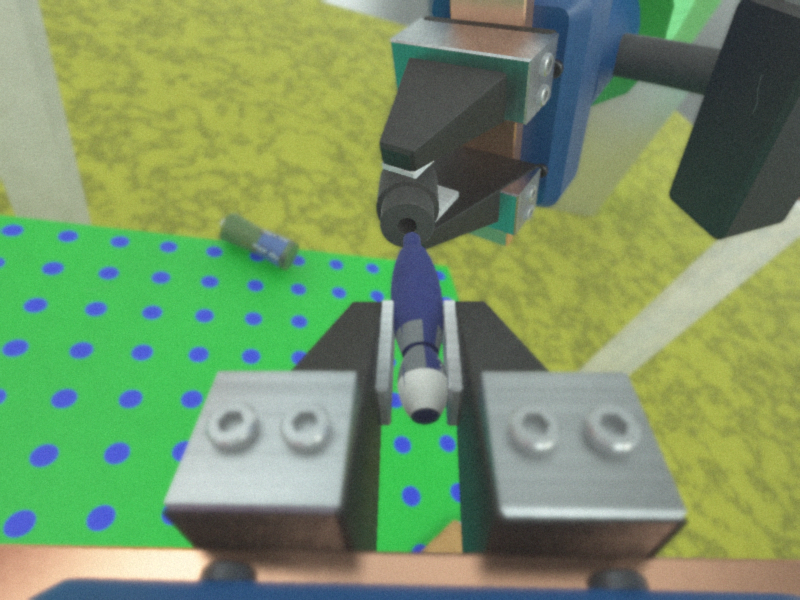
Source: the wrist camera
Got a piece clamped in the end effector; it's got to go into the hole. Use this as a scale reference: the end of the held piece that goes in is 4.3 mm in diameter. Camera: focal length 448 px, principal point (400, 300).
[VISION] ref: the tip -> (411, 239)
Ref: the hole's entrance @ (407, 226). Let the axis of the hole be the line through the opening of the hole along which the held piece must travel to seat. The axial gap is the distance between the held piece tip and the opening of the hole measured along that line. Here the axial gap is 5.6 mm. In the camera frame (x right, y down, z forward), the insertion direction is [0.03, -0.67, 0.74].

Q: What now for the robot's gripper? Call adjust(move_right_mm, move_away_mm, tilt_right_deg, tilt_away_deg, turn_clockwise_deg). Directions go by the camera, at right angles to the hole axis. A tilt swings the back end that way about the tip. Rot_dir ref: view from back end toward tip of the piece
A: adjust(-1.2, 0.0, -3, 1, 0)
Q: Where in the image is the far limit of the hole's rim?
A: (406, 234)
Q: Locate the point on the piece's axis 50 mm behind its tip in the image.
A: (424, 409)
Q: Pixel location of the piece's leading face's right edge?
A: (420, 239)
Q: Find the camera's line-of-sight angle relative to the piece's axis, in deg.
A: 34°
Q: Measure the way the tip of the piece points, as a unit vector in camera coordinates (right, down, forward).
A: [-0.02, -0.66, 0.75]
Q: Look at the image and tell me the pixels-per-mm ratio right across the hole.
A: 3.9
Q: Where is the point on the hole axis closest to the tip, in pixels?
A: (406, 239)
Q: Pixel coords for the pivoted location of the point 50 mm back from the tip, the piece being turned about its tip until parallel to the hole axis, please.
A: (409, 413)
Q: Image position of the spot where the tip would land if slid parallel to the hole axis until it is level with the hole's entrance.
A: (411, 226)
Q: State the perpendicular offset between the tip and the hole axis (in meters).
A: 0.0012 m
